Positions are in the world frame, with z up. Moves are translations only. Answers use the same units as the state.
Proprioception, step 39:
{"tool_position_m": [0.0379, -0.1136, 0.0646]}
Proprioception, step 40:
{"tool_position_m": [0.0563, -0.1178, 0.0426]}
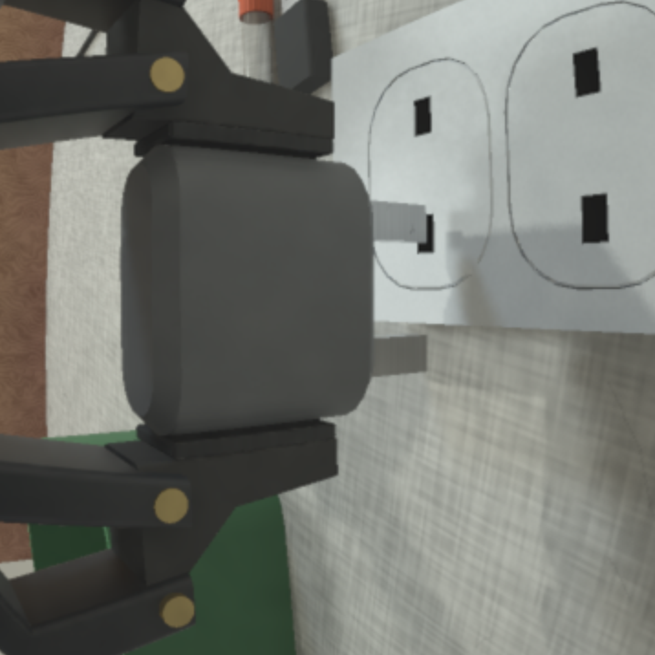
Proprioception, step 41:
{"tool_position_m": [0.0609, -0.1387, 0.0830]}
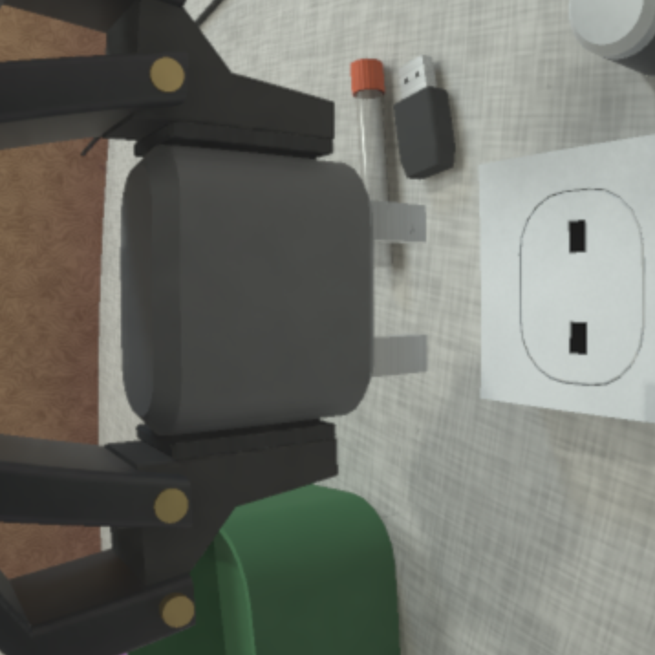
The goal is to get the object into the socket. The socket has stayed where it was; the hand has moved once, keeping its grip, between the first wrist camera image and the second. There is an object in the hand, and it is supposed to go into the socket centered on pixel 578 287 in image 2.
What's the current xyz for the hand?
[0.0609, -0.1387, 0.0830]
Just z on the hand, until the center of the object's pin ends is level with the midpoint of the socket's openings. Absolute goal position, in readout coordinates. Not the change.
[0.0609, -0.1387, 0.0369]
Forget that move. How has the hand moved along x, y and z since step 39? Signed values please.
[0.0230, -0.0251, 0.0184]
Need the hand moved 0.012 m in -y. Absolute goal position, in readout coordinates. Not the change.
[0.0609, -0.1507, 0.0830]
